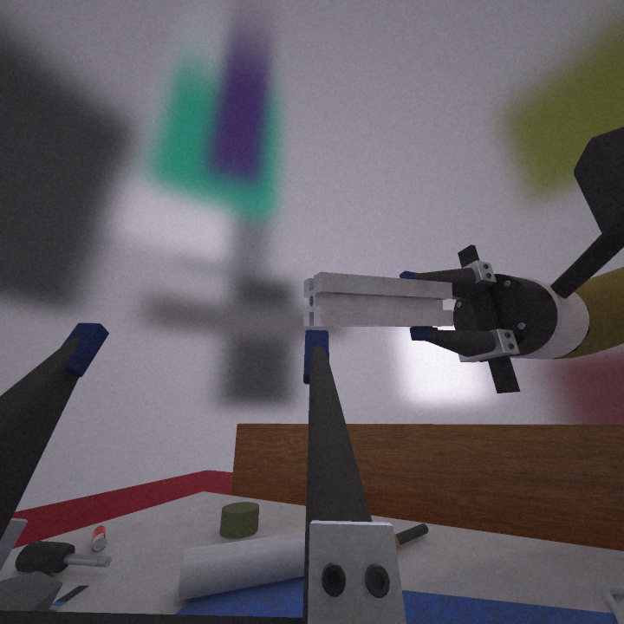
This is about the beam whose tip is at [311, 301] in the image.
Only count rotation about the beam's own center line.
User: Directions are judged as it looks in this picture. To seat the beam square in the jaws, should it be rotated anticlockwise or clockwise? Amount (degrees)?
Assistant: 16.2 degrees anticlockwise
